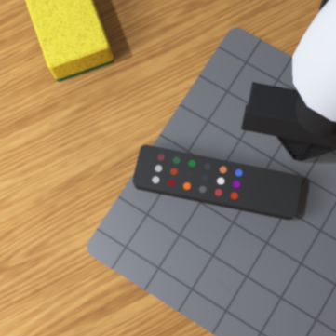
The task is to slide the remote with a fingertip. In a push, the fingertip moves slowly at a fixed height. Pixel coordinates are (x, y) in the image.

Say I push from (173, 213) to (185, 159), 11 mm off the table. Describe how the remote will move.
It slides, and turns clockwise by about 25° (seen from above).

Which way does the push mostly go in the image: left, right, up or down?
up
